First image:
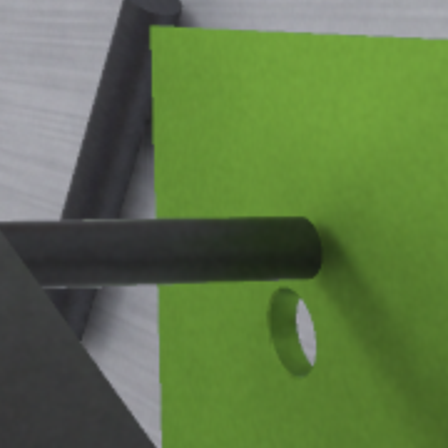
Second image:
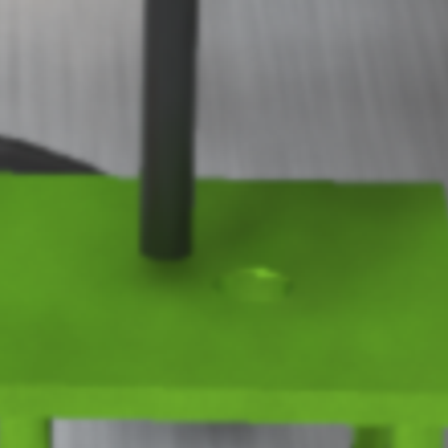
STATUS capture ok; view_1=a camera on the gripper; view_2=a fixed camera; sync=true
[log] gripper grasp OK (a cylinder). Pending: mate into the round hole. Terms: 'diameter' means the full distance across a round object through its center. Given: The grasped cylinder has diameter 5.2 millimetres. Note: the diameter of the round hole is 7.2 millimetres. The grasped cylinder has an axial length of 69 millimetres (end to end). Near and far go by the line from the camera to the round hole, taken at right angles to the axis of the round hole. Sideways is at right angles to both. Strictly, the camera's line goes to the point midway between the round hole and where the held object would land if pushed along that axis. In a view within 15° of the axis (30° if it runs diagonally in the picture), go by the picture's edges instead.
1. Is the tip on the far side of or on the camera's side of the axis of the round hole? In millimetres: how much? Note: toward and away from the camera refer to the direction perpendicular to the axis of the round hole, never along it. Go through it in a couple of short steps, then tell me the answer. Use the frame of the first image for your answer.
The first image: tip at (304, 247), round hole at (290, 332)
The second image: tip at (165, 250), round hole at (253, 285)
Let g be the gap along the axis, d the offset away from the first image's camera, and s the offset downward in the first image
s ≈ -6.9 mm
In the first image it looks -2.5 mm out along the axis: 0.83 g + 0.55 d + 0.02 s = -2.5
In the second image it looks 3.0 mm out along the axis: 0.93 g - 0.36 d + 0.1 s = 3.0
Solving: g = 1.5 mm, d = -6.5 mm
So: 6.5 mm to the camera's side
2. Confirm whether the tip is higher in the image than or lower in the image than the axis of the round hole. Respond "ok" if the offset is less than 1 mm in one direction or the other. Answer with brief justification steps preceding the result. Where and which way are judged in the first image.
Tip at (304, 247), round hole at (290, 332)
Gap along the axis ≈ 1.4 mm
Pushed straight in, it lands at (317, 246)
Its miss has a component of 84.9 px up in the image
Scale that way ≈ 12.34 px/mm
Offset = 84.9 / 12.34 = 6.9 mm
So: Higher
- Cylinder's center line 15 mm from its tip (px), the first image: (156, 251)
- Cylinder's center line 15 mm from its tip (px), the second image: (169, 100)
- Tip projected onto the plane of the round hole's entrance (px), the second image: (164, 264)
